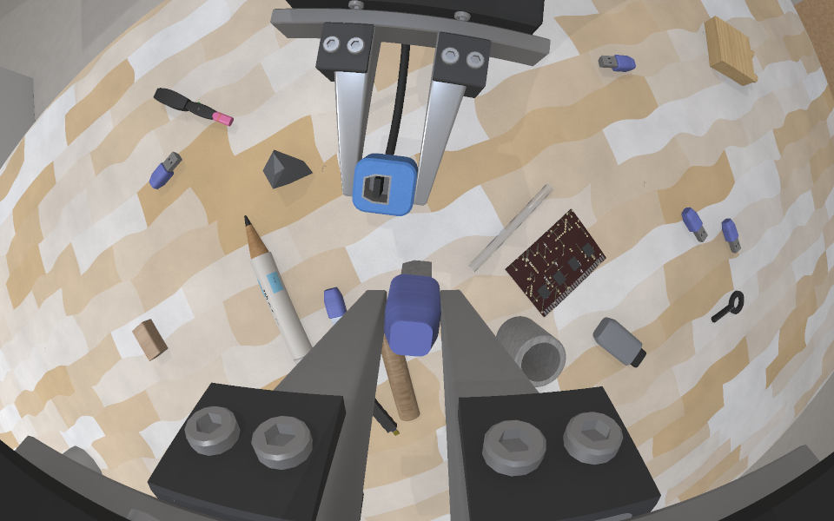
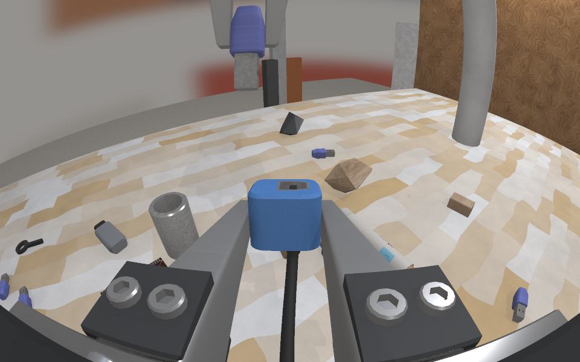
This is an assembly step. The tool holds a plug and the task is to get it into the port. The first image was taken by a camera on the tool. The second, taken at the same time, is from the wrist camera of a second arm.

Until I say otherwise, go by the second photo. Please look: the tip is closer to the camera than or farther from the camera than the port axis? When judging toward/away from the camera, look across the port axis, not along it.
farther
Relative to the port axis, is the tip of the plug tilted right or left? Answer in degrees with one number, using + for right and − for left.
-0.4
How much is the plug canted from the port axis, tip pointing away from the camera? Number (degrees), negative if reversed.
-0.3
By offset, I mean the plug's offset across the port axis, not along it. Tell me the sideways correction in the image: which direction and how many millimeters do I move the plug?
Right, 14 mm
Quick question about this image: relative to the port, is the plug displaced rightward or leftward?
It's displaced leftward.
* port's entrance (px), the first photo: [376, 188]
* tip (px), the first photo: [415, 274]
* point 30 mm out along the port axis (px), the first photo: [360, 213]
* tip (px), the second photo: [247, 89]
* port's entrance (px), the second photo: [293, 185]
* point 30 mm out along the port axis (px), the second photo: [293, 79]
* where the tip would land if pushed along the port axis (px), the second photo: [248, 174]
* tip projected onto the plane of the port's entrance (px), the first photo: [418, 237]
